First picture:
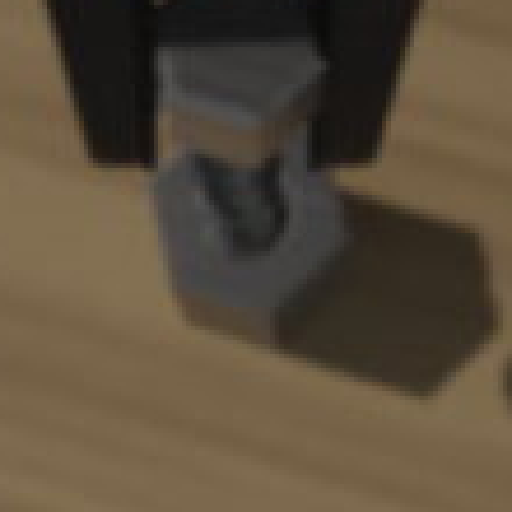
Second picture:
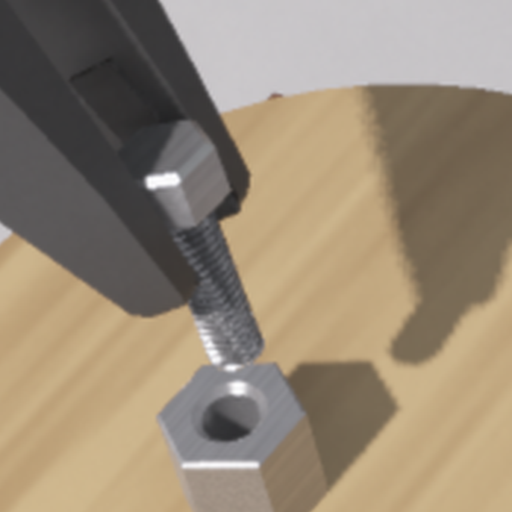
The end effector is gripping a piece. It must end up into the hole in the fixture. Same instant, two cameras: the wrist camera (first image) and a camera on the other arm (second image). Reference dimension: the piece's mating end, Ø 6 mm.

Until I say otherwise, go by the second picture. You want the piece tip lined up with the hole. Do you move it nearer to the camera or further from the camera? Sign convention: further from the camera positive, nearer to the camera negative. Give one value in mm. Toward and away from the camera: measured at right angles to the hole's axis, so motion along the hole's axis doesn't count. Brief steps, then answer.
The second picture: tip at [237, 351], hole at [229, 412]
The first picture: tip at [236, 215], hole at [246, 209]
Let g be the gap along the axis, d the offset away from the second picture's camera, and s the offset to the right in the second picture
s ≈ 2.7 mm
In the second picture it looks 5.6 mm out along the axis: 0.67 g + 0.75 d - 0.01 s = 5.6
In the first picture it looks -0.9 mm across the axis (right is positive): 0.94 d + 0.34 s = -0.9
Solving: g = 10.6 mm, d = -1.9 mm
Final answer: 1.9
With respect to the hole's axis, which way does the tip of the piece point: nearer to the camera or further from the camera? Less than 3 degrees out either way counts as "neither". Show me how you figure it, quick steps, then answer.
If it were straight, the piece would be seen about 43° from end-on
It's seen about 51° from end-on
Its back end leans 51 - 43 = 8° further from the camera, so its tip points nearer to the camera
Final answer: Nearer
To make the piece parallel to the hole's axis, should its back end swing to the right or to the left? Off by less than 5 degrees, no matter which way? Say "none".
none
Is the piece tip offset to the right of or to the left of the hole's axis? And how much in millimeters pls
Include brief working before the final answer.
Tip at [237, 351], hole at [229, 412]
Gap along the axis ≈ 10.4 mm
Pushed straight in, it lands at [258, 417]
Its miss has a component of 25.8 px to the right
Scale that way ≈ 9.6 px/mm
Offset = 25.8 / 9.6 = 2.7 mm
Final answer: 2.7 mm right
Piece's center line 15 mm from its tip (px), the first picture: [236, 121]
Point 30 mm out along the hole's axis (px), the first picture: [211, 70]
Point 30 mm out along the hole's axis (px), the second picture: [164, 213]
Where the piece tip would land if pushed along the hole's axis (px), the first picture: [246, 253]
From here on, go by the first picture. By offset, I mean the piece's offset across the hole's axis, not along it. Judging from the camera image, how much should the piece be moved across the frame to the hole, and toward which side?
0.9 mm toward the right
